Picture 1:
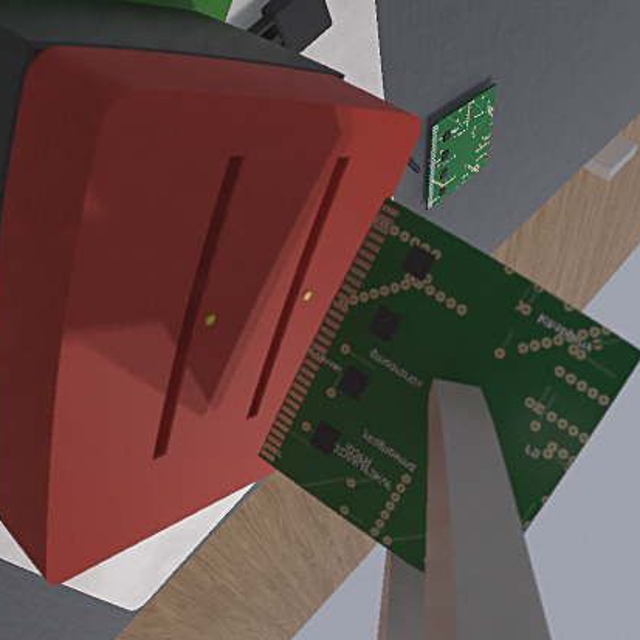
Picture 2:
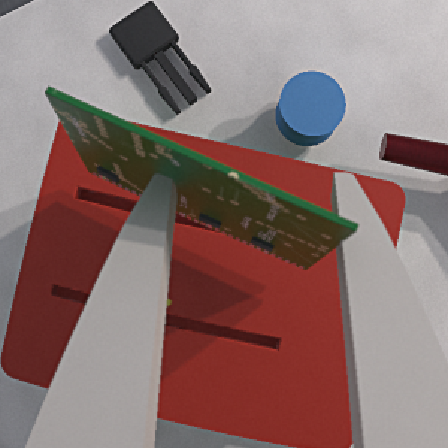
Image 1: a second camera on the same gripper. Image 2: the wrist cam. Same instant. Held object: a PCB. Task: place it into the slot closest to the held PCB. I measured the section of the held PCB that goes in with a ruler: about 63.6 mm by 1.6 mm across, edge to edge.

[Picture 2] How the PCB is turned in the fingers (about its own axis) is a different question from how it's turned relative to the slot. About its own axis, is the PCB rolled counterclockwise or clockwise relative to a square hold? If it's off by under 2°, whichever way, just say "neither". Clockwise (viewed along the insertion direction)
Clockwise
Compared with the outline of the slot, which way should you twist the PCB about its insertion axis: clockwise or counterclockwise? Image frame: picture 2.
Twist it counterclockwise.
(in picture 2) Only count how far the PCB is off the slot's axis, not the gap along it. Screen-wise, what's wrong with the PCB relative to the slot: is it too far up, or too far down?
It's too far down on the screen.
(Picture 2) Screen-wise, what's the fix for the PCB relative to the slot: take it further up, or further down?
Take it further up on the screen.
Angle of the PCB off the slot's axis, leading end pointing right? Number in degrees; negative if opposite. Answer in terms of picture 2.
-2.2
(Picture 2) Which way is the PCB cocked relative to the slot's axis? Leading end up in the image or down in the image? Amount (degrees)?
6.4° down
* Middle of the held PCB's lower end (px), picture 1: (317, 333)
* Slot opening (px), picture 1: (291, 298)
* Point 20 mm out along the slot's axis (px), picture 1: (361, 349)
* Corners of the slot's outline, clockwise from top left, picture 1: (339, 157), (349, 157), (256, 414), (247, 418)
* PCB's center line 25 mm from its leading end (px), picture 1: (415, 398)
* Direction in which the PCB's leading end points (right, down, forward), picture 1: [-0.82, -0.55, 0.17]
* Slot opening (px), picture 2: (186, 219)
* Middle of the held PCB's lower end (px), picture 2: (196, 219)
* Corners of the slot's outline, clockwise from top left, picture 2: (77, 187), (302, 239), (299, 251), (74, 197)
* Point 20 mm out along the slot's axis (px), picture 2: (182, 212)
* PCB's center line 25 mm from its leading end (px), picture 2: (196, 197)
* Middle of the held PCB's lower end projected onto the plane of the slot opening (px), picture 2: (197, 222)
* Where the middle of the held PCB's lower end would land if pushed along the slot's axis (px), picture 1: (287, 311)
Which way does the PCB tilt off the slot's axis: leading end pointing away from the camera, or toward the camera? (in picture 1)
Toward
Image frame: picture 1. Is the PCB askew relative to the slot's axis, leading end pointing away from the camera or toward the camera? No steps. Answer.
Toward
